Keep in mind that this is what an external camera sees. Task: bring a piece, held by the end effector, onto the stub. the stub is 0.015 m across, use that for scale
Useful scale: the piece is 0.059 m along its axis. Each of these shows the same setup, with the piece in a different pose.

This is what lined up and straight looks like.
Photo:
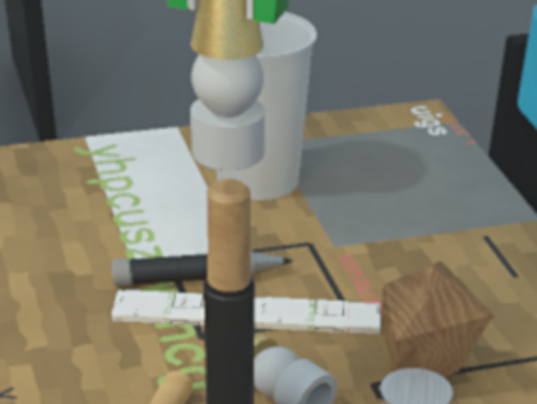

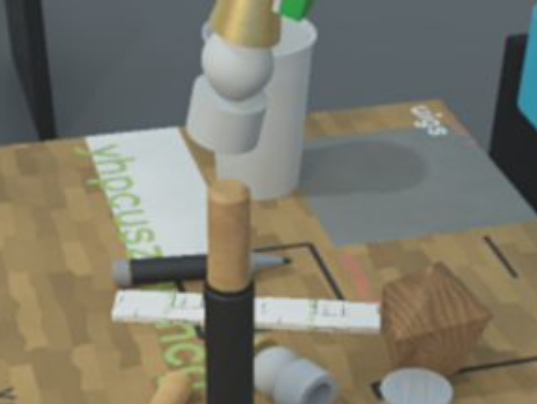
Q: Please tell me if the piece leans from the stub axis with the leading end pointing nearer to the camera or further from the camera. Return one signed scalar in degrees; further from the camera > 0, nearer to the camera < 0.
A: 4.1

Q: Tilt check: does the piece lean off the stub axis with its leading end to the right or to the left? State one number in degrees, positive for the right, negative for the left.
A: -11.7

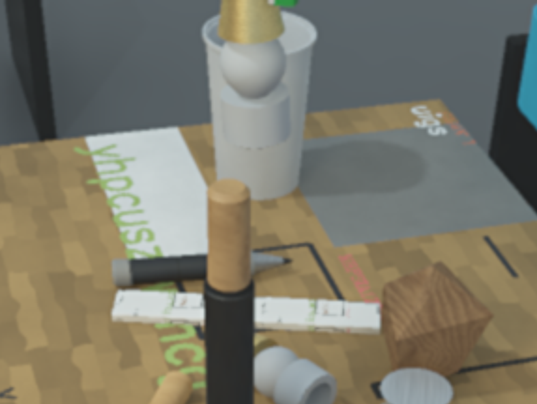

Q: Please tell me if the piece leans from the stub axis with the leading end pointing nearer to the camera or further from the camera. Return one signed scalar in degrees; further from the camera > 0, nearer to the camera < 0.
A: -1.2

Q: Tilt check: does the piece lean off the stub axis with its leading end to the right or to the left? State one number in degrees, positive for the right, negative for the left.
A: 3.7

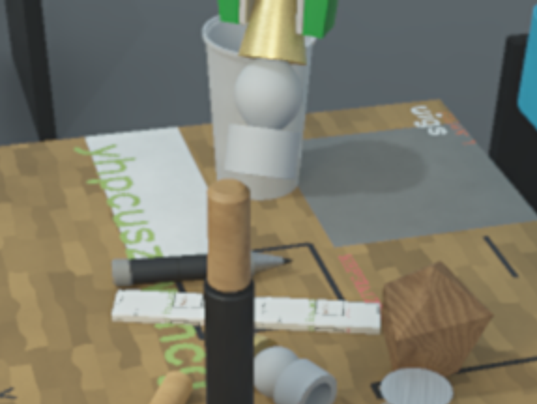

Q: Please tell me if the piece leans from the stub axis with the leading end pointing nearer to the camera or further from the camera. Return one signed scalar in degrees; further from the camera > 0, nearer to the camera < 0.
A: -26.4

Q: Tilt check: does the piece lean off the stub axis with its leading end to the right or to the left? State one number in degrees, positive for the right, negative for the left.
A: -6.1

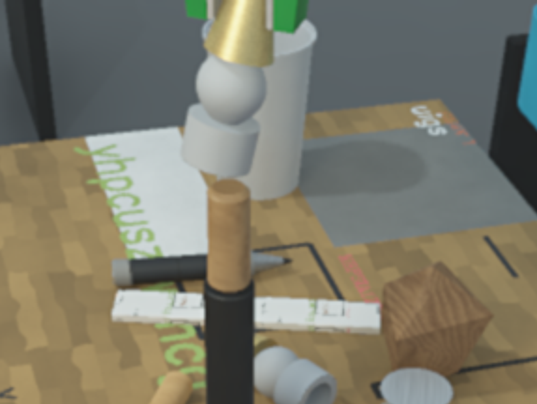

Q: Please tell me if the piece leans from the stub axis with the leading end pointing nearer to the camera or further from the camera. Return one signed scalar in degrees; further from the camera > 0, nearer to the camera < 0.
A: -7.0

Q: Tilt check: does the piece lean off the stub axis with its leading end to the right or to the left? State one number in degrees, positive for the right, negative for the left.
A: -12.7

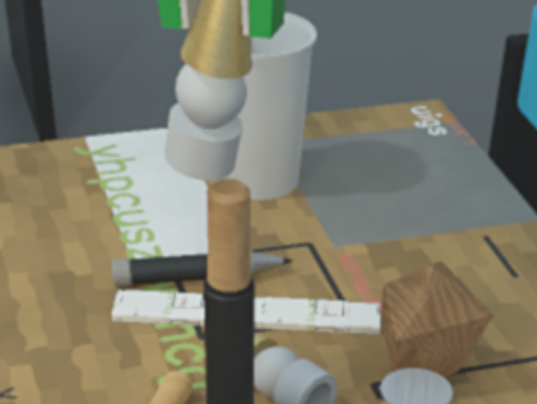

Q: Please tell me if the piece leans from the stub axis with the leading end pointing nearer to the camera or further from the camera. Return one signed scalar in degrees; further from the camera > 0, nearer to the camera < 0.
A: 4.7

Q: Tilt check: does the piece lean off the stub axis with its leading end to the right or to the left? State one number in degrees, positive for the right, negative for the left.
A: -9.8

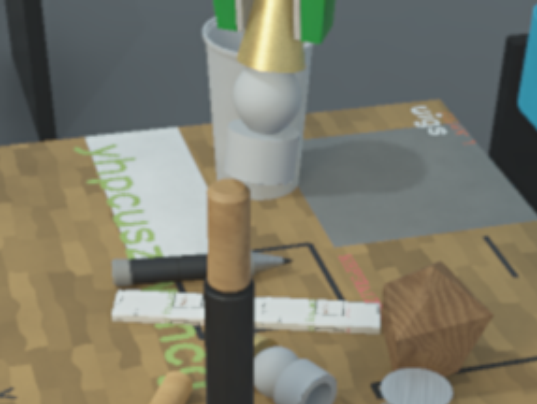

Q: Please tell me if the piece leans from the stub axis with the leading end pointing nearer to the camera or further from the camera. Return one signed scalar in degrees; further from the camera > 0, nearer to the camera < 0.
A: -10.1

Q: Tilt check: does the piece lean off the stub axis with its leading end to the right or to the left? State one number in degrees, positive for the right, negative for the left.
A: -5.6

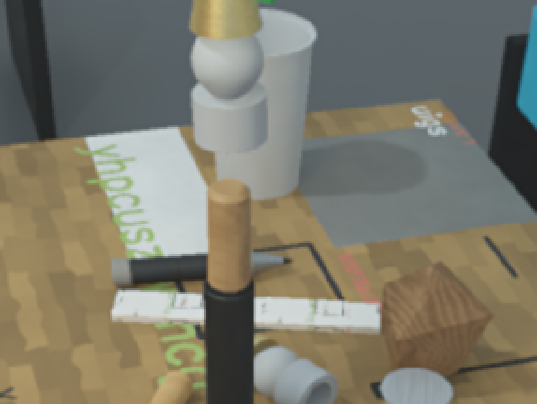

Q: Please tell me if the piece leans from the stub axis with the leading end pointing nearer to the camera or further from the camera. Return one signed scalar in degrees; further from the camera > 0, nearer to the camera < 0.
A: -0.9

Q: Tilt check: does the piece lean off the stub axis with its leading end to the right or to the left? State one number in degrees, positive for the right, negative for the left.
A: 2.0
